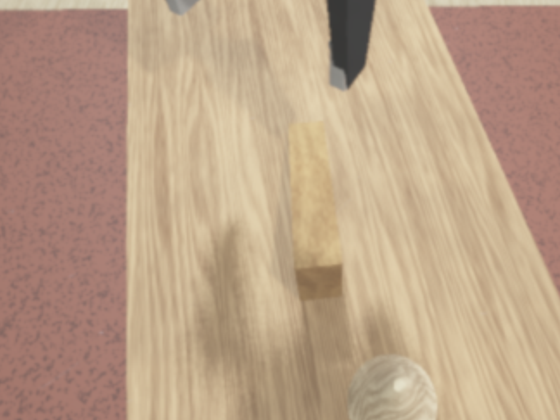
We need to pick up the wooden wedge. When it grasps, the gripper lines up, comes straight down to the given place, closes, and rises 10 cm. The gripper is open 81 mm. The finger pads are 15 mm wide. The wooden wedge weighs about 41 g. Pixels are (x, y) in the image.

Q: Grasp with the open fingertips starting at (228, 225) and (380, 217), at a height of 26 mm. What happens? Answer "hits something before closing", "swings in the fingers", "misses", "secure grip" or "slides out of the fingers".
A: secure grip
